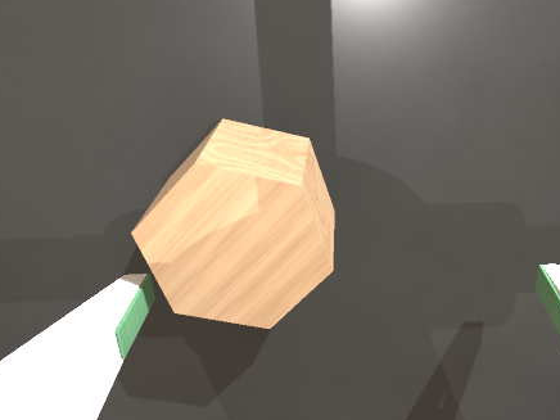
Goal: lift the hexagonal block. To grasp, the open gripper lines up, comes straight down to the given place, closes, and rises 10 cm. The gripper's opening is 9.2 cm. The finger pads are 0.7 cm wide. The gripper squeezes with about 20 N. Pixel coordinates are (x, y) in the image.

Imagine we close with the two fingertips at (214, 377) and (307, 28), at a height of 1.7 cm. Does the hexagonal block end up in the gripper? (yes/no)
yes
